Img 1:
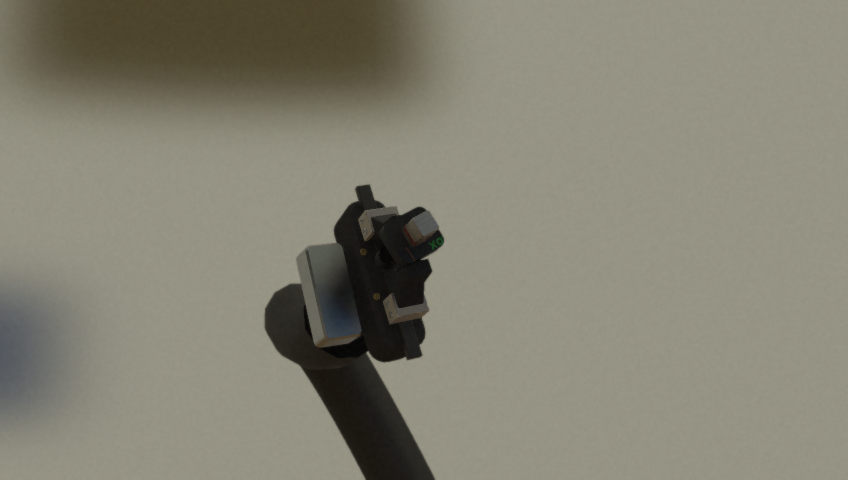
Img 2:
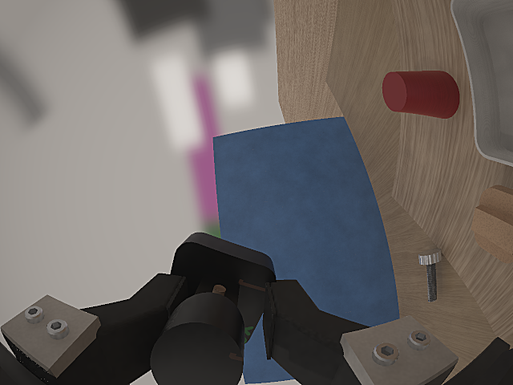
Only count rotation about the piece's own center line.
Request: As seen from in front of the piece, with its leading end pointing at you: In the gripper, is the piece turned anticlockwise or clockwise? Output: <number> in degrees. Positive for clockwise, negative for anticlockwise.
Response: -17
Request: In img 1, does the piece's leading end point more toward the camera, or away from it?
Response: Toward
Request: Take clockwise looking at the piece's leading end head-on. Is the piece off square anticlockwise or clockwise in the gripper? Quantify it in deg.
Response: 17° anticlockwise
